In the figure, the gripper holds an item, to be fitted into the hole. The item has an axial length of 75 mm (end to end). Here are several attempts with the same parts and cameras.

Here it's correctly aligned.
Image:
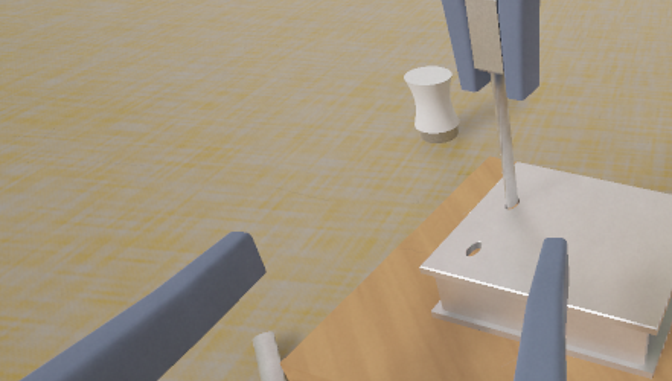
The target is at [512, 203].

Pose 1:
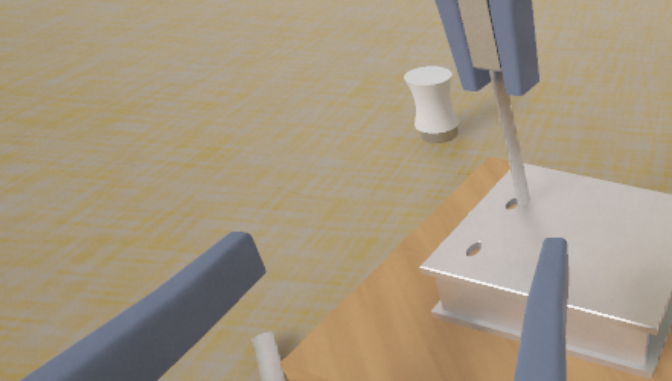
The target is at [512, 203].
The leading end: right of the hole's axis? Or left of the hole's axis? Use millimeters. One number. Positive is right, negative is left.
4.4
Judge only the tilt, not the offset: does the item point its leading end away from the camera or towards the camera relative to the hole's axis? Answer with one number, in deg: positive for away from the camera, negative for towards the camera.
-2
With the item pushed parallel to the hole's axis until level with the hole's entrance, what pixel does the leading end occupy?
[524, 203]

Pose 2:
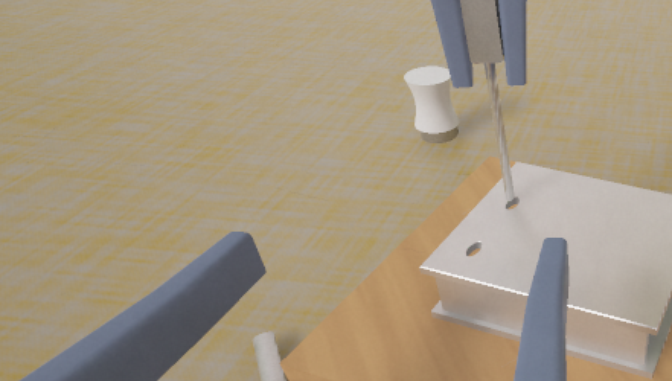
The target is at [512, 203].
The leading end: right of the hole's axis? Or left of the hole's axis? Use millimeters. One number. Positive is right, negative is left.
-0.6
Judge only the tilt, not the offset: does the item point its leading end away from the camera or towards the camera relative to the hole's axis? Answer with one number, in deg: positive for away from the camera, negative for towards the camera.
-1
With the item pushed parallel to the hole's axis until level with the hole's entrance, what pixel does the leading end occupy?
[510, 200]

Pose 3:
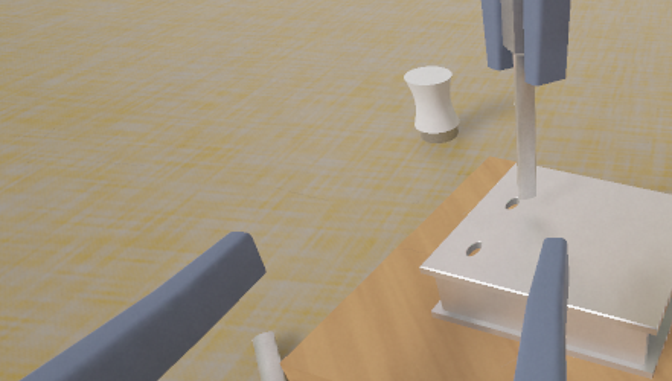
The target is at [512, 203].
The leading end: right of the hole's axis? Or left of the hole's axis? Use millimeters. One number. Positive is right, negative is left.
5.6
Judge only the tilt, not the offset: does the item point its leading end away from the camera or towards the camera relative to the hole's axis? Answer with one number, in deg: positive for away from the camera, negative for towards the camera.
-5
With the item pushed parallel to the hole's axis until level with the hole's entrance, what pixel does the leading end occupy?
[528, 209]

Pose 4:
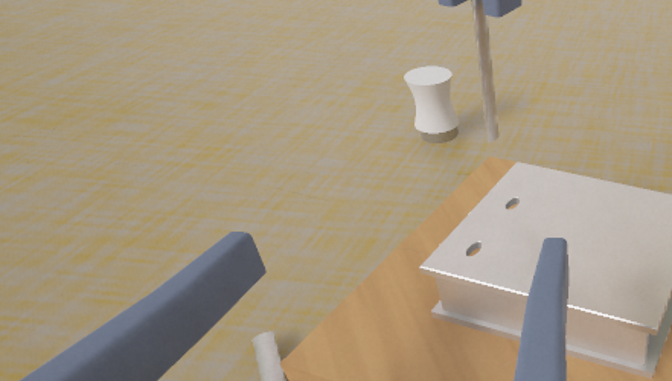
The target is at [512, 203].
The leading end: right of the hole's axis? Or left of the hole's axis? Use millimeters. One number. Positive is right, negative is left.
-4.1
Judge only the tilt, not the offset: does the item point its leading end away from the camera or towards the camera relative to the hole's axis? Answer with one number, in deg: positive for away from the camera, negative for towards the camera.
-2
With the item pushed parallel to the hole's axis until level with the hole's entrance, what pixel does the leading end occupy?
[499, 190]

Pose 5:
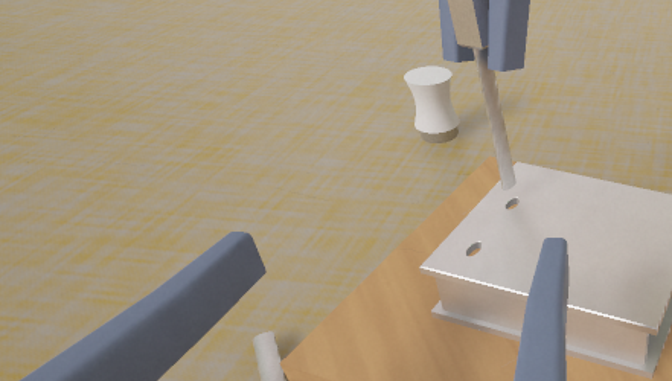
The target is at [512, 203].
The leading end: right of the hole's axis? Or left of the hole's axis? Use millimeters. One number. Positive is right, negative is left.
-0.4
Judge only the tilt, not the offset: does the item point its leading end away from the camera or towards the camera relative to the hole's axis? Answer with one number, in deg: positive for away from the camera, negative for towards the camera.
-4
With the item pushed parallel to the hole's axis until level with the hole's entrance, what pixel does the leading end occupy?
[510, 197]

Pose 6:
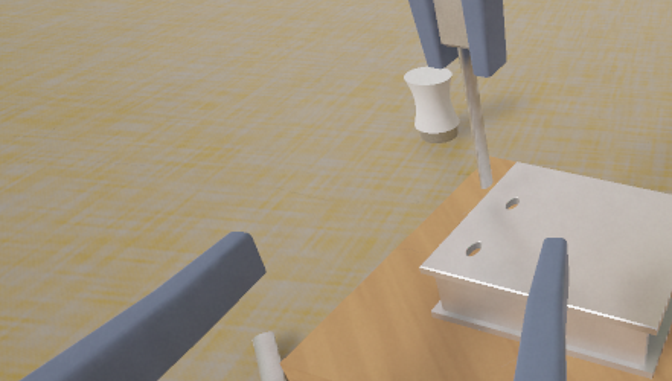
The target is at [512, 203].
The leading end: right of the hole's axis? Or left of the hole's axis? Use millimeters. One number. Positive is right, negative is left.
-8.3
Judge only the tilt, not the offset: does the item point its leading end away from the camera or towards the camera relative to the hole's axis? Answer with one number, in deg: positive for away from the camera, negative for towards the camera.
-2
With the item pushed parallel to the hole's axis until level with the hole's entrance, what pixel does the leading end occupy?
[488, 196]

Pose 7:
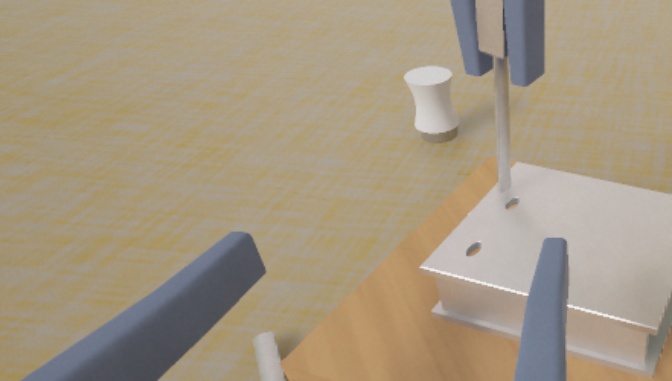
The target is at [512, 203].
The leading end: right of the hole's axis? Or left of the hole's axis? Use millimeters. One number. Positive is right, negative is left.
-2.3
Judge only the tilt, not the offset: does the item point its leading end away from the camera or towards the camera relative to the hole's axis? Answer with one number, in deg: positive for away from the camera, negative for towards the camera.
0
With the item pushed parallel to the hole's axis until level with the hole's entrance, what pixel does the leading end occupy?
[505, 193]
